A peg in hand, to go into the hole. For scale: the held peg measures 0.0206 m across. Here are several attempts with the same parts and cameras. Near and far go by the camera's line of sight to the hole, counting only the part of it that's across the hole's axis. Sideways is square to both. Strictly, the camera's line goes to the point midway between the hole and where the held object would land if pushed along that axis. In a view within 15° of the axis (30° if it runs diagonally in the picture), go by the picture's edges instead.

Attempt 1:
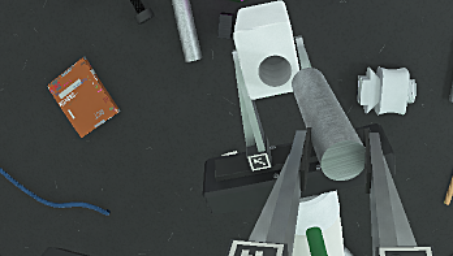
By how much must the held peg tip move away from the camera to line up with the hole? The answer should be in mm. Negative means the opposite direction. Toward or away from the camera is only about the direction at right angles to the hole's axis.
-8
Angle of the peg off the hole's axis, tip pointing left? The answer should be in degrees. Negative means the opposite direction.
3.4
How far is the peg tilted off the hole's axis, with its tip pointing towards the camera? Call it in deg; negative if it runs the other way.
0.0
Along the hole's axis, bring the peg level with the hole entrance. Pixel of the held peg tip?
[306, 76]

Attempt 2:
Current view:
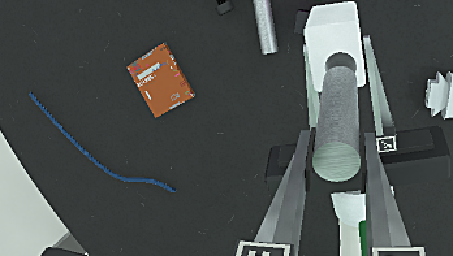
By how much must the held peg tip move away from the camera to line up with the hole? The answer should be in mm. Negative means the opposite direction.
0
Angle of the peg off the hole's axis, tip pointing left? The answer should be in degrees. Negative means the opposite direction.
0.0
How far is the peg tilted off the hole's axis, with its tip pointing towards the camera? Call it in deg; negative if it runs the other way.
0.0
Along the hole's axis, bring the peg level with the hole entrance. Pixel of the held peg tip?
[340, 67]

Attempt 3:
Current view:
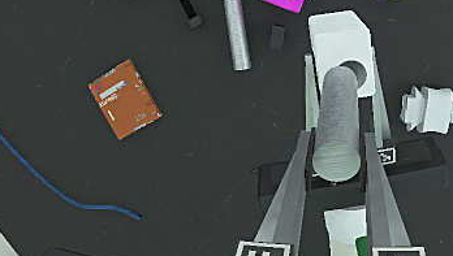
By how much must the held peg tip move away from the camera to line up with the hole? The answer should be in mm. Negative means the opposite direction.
4
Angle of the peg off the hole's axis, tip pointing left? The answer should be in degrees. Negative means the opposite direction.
-9.1
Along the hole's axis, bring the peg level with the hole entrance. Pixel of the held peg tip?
[337, 75]

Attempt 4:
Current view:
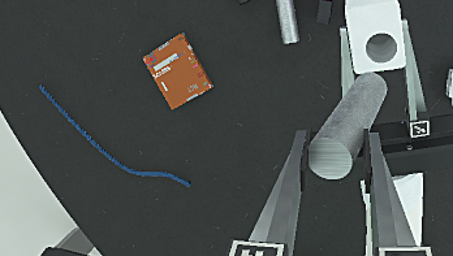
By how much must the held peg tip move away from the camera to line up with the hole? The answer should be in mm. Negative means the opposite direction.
-14
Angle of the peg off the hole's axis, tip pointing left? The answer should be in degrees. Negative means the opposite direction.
-13.7
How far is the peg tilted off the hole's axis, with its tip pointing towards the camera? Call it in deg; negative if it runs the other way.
-5.7
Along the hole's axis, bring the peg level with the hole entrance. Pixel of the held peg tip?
[368, 70]

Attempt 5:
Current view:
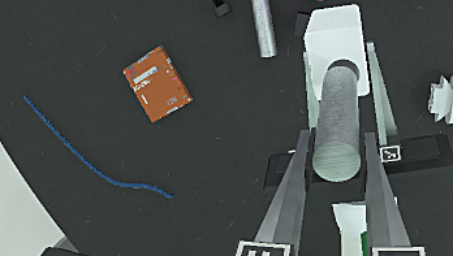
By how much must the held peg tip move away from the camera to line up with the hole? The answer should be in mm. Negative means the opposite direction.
-1
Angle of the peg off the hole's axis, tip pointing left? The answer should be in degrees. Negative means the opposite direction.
0.0
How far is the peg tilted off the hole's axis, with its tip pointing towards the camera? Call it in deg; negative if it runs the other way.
0.0
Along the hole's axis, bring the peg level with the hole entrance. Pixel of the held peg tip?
[340, 76]

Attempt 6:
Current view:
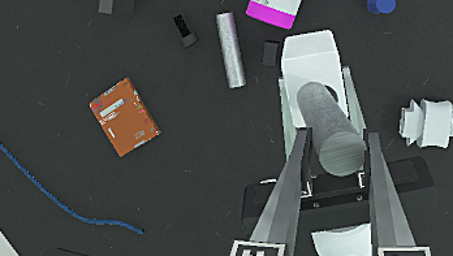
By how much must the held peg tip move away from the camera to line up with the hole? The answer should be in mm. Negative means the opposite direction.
3
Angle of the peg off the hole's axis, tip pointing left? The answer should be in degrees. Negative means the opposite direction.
7.5
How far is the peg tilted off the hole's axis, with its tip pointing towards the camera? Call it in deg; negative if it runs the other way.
-4.6
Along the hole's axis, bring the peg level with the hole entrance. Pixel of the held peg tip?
[313, 96]

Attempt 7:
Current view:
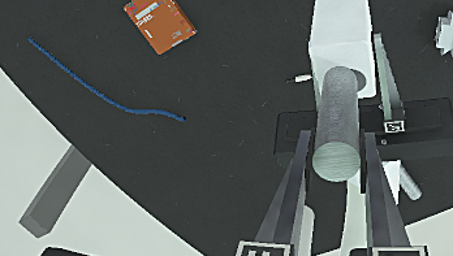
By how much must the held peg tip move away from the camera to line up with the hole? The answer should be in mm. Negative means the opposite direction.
3
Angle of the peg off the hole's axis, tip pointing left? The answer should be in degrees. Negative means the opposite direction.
0.2
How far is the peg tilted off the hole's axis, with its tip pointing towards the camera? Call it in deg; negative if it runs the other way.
-20.2
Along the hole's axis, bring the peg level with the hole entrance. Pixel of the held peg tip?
[340, 77]

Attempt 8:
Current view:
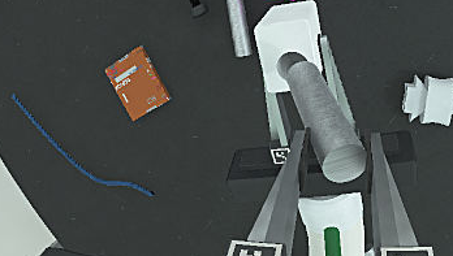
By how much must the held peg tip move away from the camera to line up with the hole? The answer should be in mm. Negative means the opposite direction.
3
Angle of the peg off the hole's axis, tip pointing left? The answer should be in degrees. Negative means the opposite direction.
18.1
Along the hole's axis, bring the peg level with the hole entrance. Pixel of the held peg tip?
[305, 67]
